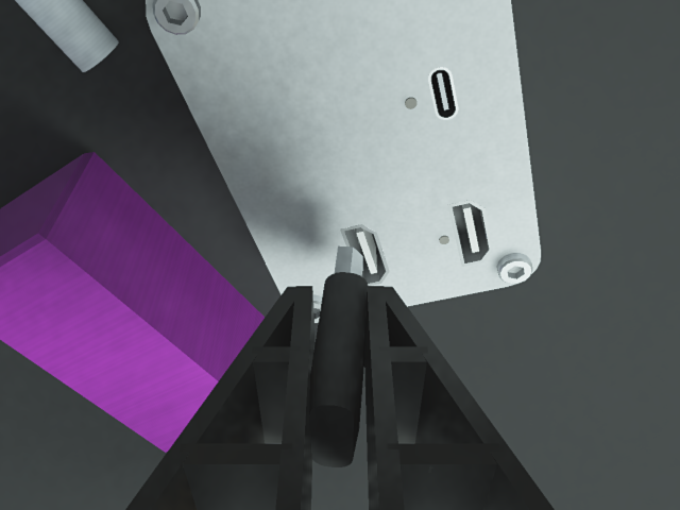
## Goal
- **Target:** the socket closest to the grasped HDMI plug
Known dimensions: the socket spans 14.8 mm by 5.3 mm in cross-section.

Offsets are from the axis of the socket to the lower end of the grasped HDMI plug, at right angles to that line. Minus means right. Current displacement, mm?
3 mm
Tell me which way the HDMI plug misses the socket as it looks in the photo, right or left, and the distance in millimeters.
Left, 3 millimeters
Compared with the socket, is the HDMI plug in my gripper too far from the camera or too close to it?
It's too close to the camera.
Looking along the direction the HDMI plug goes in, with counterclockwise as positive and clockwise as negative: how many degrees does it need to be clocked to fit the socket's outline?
16°
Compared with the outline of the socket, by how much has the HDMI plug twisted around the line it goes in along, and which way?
Clockwise, 16°.
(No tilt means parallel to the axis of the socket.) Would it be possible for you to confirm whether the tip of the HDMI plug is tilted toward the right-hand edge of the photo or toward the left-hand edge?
It is tilted toward the right-hand edge.
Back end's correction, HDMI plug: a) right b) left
a
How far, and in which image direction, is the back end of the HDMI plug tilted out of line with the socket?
5° to the left
